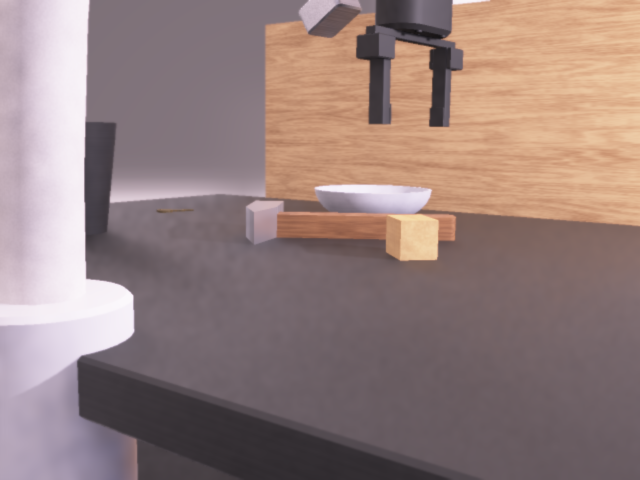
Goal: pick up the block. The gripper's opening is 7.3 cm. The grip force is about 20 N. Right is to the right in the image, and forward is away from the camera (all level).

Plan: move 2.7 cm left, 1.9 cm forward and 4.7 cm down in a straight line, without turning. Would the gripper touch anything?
No
